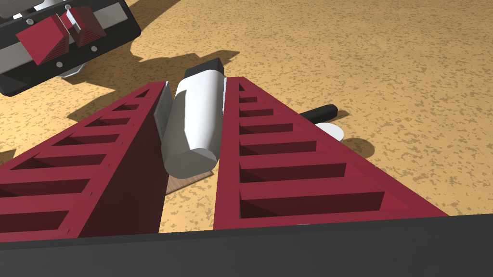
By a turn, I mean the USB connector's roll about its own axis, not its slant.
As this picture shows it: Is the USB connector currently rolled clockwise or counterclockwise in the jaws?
counterclockwise
